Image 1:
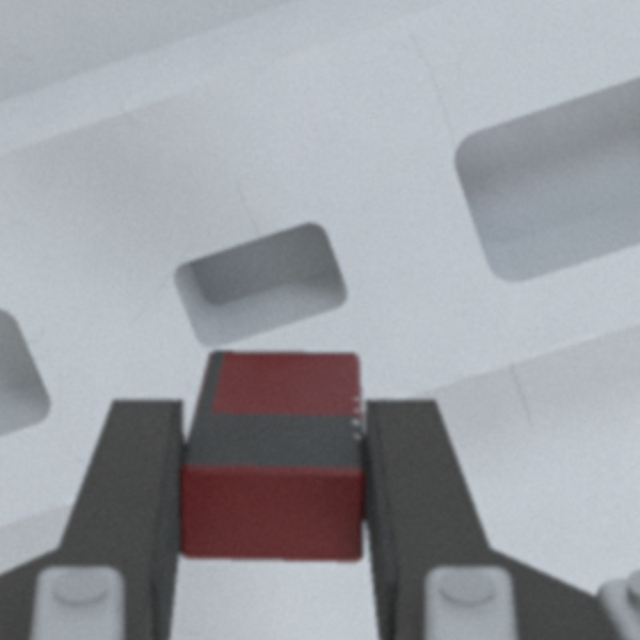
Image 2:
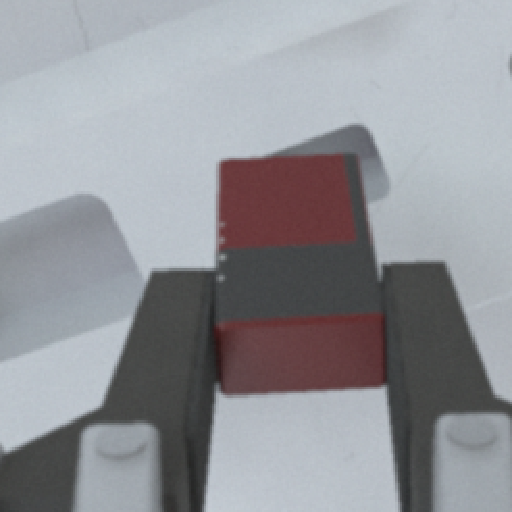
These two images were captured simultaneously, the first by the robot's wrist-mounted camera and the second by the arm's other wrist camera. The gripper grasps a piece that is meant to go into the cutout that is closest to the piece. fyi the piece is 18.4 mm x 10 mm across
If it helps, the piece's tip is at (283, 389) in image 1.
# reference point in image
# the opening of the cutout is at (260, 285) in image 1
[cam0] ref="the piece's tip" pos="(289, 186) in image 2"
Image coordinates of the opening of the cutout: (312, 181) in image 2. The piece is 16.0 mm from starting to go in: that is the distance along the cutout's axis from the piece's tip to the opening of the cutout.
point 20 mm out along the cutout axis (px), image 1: (257, 348)
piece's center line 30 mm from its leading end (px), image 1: (273, 492)
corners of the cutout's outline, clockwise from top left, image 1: (168, 268), (321, 217), (352, 303), (201, 352)
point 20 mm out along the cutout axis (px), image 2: (315, 248)
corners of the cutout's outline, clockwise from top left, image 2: (227, 168), (365, 119), (395, 194), (260, 242)
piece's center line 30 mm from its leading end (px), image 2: (299, 326)
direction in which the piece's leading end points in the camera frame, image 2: [-0.05, -0.40, 0.91]
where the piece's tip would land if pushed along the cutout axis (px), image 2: (289, 137)
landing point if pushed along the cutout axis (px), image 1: (284, 335)
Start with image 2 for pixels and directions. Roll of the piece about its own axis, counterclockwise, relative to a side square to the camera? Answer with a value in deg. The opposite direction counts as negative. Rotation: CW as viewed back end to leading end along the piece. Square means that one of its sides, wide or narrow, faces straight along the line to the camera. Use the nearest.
-2
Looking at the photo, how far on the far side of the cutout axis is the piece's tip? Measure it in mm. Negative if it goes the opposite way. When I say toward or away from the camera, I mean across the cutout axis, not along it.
-7.0
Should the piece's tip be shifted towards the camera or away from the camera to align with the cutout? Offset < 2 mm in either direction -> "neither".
away
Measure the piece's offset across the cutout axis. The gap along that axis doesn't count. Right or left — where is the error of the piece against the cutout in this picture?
Left
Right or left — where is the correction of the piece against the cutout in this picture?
Right
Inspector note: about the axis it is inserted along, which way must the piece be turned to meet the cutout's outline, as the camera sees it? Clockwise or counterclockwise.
counterclockwise
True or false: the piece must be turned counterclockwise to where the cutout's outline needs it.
True
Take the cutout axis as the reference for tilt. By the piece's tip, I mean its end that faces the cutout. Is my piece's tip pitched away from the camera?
No.
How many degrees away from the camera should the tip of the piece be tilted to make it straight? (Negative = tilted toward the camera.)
5°
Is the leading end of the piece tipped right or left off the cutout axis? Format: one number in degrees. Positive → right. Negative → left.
-2
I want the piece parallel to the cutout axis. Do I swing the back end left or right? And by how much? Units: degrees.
left, 2 deg
